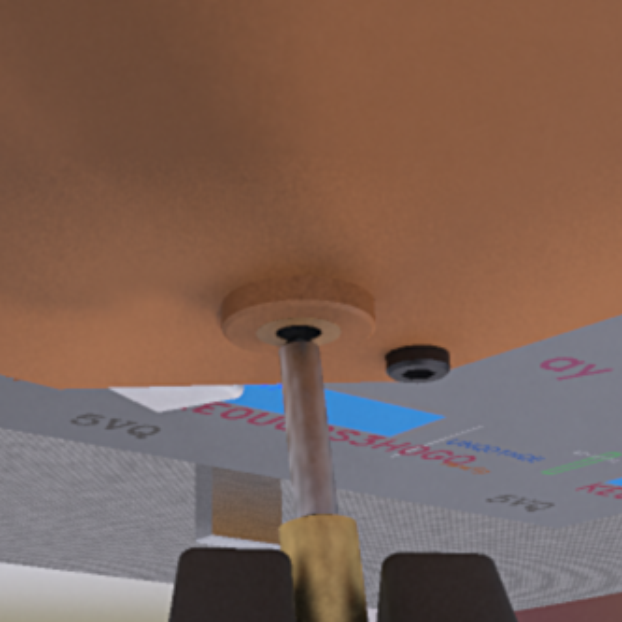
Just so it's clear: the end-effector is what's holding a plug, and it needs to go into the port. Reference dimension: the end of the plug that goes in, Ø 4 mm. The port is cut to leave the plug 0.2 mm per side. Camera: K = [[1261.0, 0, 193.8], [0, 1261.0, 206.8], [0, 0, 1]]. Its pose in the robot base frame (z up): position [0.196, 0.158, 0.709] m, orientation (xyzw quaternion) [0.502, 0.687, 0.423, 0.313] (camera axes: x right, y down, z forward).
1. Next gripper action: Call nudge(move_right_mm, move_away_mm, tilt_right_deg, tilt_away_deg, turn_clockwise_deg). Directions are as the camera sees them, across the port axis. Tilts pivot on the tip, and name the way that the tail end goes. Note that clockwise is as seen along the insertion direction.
nudge(0.1, -2.4, -4, 5, 0)
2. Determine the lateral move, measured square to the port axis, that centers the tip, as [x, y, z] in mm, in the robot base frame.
[-2.3, -0.9, 0.0]
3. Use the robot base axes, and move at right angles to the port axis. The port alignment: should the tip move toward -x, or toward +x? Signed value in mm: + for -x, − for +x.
2.3
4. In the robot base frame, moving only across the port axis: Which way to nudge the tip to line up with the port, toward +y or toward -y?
-y
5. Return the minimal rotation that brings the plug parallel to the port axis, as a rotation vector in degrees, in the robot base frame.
[2, 6, 0]
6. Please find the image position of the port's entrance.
(298, 332)
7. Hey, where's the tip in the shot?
(298, 344)
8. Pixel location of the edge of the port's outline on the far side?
(298, 340)
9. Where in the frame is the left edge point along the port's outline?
(275, 333)
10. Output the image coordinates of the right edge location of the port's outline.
(322, 332)
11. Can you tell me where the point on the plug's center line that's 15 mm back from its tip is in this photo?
(314, 494)
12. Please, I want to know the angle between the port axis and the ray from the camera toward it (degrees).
69
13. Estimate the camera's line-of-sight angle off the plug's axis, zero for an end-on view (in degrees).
65
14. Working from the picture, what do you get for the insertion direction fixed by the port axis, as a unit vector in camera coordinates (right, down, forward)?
[0.01, -0.89, 0.45]
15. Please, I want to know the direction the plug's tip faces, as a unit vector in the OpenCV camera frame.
[-0.05, -0.85, 0.52]
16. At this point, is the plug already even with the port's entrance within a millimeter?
yes
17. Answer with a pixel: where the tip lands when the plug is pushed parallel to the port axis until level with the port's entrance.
(298, 341)
